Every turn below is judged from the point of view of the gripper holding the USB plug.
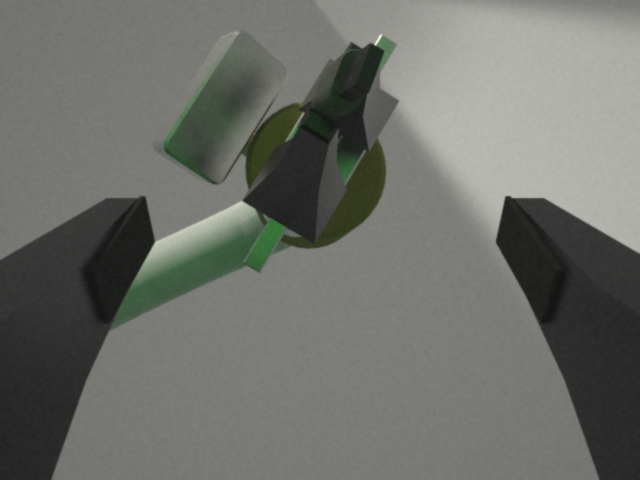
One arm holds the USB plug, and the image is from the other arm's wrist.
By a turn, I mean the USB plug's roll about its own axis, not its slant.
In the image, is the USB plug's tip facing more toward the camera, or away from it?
toward
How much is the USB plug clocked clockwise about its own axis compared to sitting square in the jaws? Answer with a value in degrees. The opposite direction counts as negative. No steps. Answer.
+11
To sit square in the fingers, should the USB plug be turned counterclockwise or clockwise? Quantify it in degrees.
counterclockwise, 11 degrees
